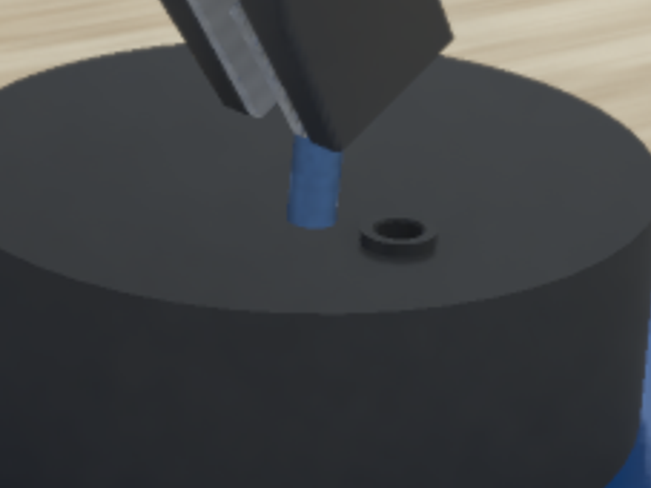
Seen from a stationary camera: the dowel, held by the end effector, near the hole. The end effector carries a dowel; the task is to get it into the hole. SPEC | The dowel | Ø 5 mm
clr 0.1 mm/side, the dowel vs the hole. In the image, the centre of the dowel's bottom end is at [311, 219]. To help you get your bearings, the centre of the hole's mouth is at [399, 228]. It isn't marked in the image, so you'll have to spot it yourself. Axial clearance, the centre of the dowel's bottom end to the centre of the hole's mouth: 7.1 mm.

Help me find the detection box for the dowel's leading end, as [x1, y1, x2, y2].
[286, 211, 336, 228]
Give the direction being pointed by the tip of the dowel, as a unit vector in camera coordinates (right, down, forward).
[-0.12, 0.97, 0.22]
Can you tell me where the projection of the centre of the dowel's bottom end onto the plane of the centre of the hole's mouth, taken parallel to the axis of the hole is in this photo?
[308, 284]
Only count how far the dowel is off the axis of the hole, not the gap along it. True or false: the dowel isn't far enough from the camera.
True
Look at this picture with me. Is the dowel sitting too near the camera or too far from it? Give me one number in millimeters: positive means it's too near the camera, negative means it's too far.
+15 mm
